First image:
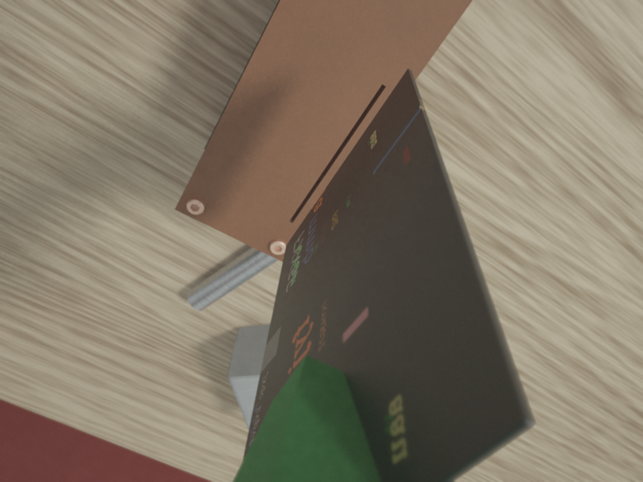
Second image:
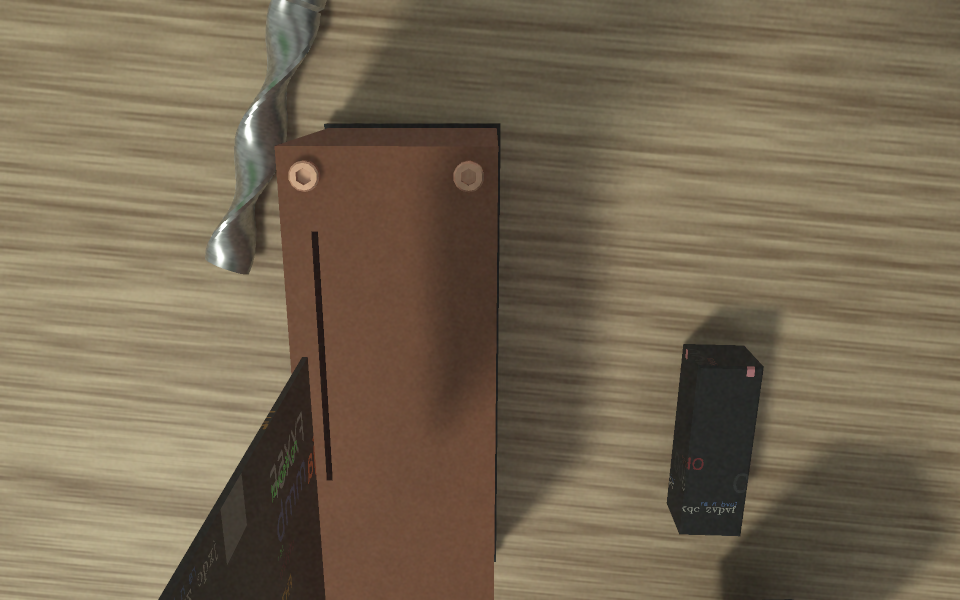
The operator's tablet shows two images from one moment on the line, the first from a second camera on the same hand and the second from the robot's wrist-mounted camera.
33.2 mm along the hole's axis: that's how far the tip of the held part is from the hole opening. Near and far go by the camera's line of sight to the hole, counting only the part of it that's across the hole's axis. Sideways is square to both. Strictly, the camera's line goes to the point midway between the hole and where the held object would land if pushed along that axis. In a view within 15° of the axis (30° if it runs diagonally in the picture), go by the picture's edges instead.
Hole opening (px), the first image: (333,160)
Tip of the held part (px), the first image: (341,167)
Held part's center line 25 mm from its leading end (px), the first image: (338,223)
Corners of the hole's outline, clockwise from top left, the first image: (380,87), (384,89), (293,221), (290,219)
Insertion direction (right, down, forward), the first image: [0.03, -0.57, 0.82]
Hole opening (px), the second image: (322,362)
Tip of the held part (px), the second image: (316,507)
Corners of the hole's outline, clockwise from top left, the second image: (311,236), (318,236), (332,476), (326,476)
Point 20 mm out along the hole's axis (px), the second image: (298,403)
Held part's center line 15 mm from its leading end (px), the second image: (296,562)
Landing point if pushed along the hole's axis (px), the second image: (351,420)
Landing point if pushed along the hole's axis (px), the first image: (341,116)

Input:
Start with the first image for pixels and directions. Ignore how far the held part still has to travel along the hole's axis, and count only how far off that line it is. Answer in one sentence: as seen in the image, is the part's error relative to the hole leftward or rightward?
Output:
Its error is rightward.

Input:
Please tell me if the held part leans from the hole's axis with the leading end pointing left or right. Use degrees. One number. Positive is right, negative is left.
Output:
+1

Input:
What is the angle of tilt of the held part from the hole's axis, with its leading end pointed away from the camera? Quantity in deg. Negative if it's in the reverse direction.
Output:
+1

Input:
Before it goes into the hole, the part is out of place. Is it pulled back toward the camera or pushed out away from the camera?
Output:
Pulled back

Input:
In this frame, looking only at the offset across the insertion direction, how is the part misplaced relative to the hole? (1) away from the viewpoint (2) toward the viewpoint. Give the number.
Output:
2

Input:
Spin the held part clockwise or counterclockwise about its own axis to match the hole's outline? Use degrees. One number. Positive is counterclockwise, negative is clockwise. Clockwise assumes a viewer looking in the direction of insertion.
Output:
0

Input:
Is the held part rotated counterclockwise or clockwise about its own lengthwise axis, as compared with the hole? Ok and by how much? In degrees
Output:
0°

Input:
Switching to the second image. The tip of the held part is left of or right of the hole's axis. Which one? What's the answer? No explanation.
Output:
Right

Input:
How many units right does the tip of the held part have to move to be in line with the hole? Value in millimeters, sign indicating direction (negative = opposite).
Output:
-11
